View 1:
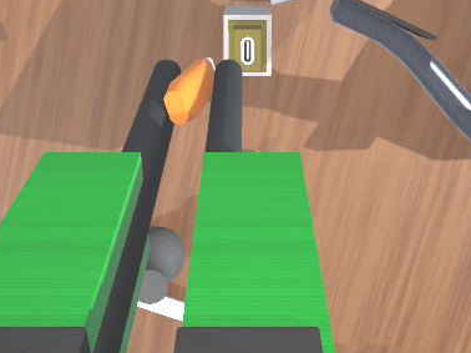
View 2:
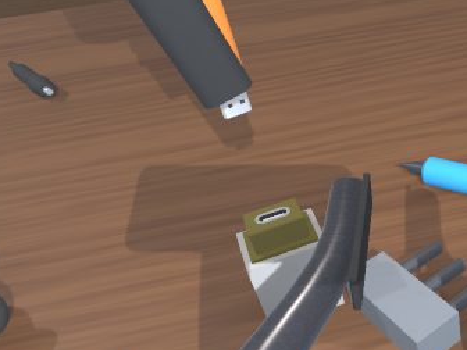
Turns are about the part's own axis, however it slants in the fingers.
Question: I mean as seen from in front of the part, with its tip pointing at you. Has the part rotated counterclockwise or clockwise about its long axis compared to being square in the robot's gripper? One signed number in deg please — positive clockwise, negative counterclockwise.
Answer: 18.7
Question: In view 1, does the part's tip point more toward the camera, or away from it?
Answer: Away
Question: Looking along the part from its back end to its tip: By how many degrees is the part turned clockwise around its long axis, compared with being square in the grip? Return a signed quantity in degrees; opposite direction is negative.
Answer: -18.7
